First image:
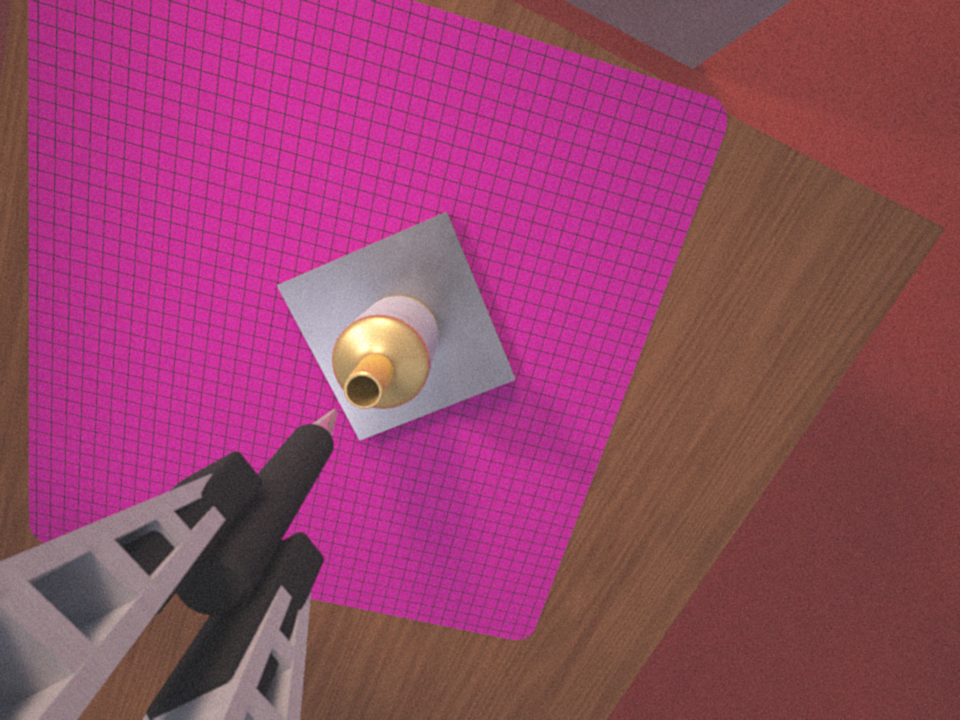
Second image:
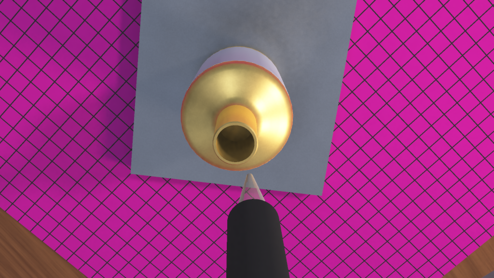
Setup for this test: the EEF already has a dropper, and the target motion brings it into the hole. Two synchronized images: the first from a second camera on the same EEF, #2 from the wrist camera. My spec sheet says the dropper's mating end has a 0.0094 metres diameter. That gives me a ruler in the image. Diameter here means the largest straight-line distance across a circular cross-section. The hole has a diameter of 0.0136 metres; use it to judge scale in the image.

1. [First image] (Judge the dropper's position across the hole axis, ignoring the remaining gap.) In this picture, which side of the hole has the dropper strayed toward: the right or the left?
It has strayed toward the left.

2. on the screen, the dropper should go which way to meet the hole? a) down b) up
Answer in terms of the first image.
a

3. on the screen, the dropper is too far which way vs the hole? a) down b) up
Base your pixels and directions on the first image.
b

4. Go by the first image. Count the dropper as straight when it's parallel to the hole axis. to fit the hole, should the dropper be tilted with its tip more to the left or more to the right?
right

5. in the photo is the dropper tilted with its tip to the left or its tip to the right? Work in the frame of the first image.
left

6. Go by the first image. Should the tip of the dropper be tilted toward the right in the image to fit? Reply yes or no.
yes

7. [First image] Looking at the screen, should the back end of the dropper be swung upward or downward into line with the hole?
downward

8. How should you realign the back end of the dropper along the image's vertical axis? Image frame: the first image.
Tilt it down
